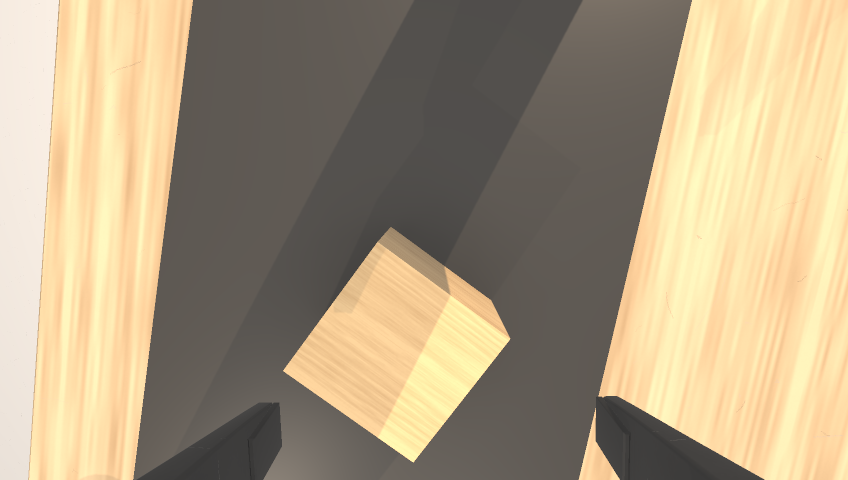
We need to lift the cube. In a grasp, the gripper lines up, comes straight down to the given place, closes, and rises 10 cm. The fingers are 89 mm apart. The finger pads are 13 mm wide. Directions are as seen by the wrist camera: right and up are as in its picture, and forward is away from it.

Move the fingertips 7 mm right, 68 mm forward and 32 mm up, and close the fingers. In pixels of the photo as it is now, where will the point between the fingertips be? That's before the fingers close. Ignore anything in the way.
(450, 286)

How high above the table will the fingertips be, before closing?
12 mm

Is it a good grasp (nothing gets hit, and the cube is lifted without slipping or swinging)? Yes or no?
No
